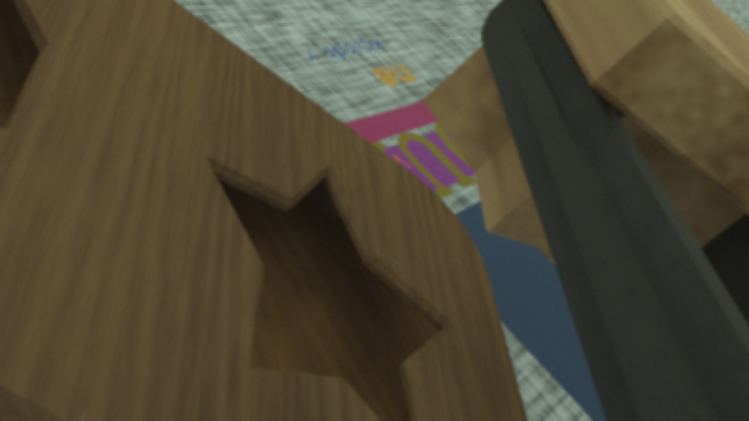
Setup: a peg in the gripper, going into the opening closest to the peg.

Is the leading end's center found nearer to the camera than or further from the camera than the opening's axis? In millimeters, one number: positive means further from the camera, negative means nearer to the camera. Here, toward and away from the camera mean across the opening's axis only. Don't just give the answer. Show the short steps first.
Leading end at (518, 192), opening at (338, 288)
Gap along the axis ≈ 22.4 mm
Pushed straight in, it lands at (419, 276)
Its miss has a component of 72.2 px further from the camera
Scale that way ≈ 3.17 px/mm
Offset = 72.2 / 3.17 = 22.8 mm
Final answer: +22.8
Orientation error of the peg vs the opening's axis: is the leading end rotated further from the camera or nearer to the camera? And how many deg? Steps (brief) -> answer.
If it were straight, the peg would be seen about 71° from end-on
It's seen about 71° from end-on
Its tail end leans 71 - 71 = 0°
Final answer: 0°
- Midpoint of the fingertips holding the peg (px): (592, 77)
